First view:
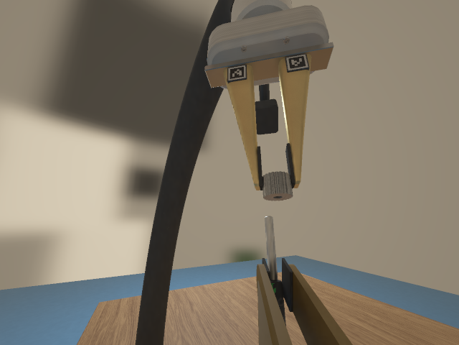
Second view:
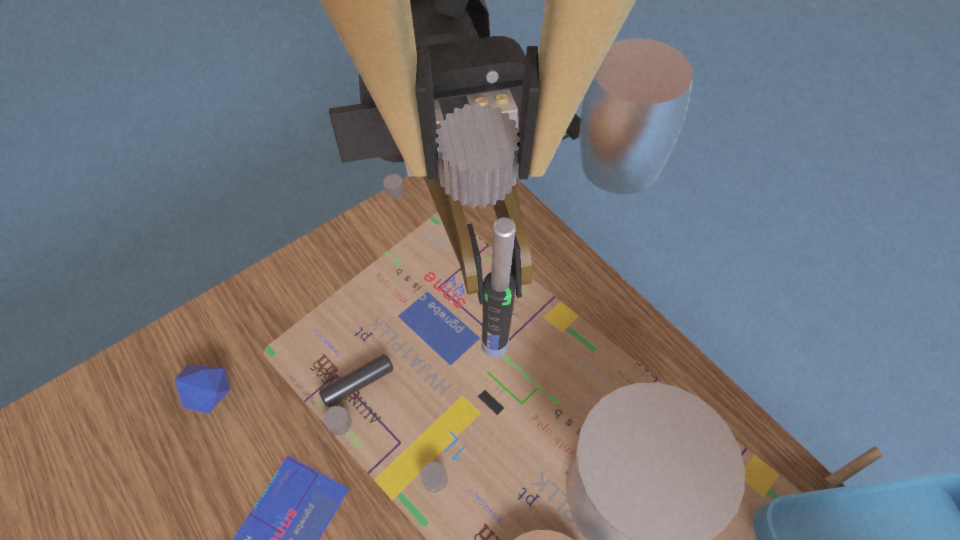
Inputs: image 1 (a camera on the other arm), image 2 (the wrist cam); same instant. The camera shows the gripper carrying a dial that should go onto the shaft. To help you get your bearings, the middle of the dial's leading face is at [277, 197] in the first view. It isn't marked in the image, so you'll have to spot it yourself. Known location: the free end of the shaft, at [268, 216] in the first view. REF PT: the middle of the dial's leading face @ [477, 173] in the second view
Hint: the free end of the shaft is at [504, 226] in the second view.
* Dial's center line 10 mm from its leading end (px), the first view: [276, 182]
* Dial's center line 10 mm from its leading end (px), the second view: [477, 148]
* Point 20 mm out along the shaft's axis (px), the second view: [508, 182]
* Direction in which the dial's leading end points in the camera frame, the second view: [0.00, 0.41, 0.91]
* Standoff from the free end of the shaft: 10.6 mm
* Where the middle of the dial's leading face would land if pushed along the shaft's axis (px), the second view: [477, 196]
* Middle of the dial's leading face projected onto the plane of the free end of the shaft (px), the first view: [279, 214]
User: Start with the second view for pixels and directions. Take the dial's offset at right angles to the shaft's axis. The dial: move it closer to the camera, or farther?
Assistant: Closer
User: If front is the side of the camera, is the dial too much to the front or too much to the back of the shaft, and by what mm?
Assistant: Too much to the back, 8.0 mm.
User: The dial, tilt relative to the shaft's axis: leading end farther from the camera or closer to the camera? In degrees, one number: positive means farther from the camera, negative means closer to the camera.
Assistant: 0
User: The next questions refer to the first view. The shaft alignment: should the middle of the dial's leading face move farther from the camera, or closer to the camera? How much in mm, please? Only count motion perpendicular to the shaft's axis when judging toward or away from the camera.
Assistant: Farther, 8.0 mm
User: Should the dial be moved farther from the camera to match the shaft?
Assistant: Yes
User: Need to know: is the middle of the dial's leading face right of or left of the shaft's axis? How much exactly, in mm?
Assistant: Right, 6.9 mm
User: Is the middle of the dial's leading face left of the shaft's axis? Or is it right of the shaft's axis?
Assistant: Right
